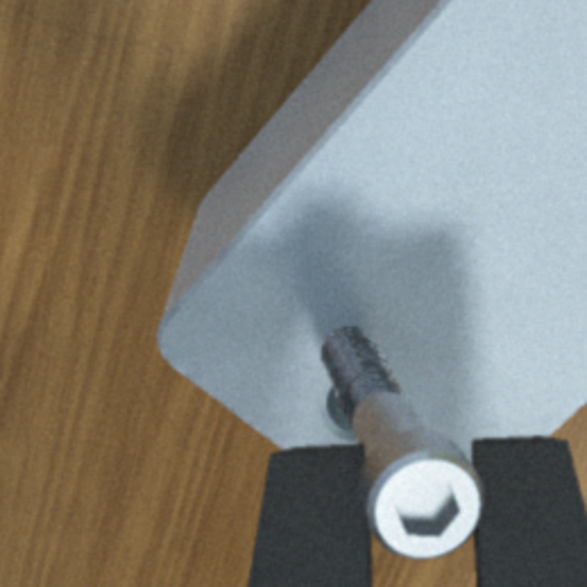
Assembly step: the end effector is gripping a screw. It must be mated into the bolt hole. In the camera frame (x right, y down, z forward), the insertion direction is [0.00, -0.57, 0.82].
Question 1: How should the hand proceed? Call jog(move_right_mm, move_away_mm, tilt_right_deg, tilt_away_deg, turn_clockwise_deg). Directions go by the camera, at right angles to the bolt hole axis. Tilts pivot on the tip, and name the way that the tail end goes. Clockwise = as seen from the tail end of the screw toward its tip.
jog(1.6, 7.2, -10, 9, 0)
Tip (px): (348, 352)
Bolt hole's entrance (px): (360, 407)
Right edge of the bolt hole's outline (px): (395, 409)
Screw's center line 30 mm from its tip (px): (403, 462)
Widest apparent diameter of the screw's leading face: 56 px
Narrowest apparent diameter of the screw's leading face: 54 px
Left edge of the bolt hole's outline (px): (325, 404)
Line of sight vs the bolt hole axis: 28.2 deg
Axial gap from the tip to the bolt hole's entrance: 2.0 mm
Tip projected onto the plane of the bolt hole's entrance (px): (349, 344)
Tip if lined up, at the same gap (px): (360, 415)
